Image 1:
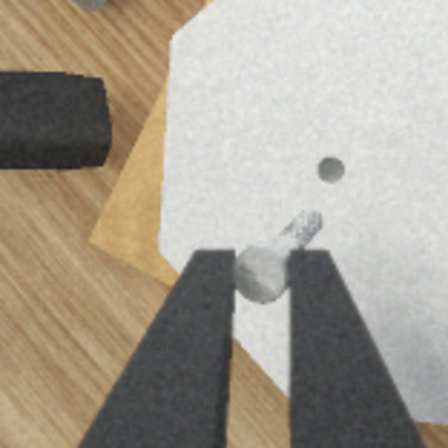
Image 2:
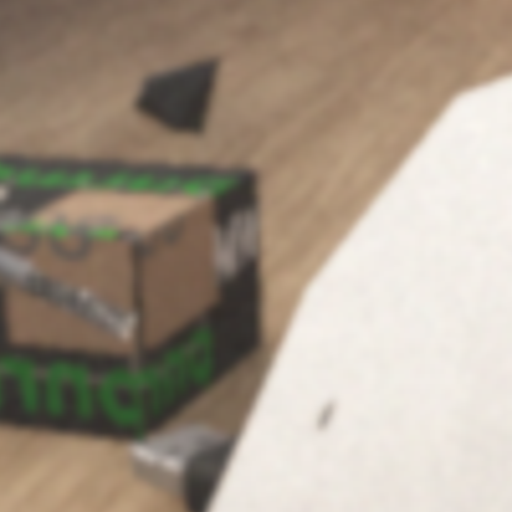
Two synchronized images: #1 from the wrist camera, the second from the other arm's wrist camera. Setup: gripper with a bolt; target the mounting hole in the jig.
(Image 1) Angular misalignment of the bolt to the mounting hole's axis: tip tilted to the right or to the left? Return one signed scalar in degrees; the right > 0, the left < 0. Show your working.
Tip at [310, 220]
20 mm back along its center line: [258, 276]
If it were straight, that would be at [291, 280]
The difference has a component of 33.5 px to the left
At about 10.53 px/mm, that's 33.5 / 10.53 = 3.2 mm
Its tail end leans asin(3.2 / 20) = 9° that way, so its tip points to the right
Final answer: +9
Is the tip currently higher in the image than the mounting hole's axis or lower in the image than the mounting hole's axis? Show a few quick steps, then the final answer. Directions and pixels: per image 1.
Tip at [310, 220], mounting hole at [330, 169]
Gap along the axis ≈ 21.0 mm
Pushed straight in, it lands at [325, 174]
Its miss has a component of 4.6 px toward the bottom of the picture
Scale that way ≈ 7.62 px/mm
Offset = 4.6 / 7.62 = 0.6 mm
Final answer: Lower
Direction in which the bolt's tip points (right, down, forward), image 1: [0.29, -0.22, 0.93]
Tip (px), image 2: [128, 326]
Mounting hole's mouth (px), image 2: [326, 415]
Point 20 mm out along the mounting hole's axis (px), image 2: [142, 324]
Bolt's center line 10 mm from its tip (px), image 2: [30, 281]
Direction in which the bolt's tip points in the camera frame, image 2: [0.89, 0.41, 0.19]
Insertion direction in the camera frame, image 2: [0.84, 0.42, 0.34]
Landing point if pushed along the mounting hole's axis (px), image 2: [320, 421]
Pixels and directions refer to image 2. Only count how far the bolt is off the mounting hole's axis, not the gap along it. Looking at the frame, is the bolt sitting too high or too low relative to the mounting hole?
Too low
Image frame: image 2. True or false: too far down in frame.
True
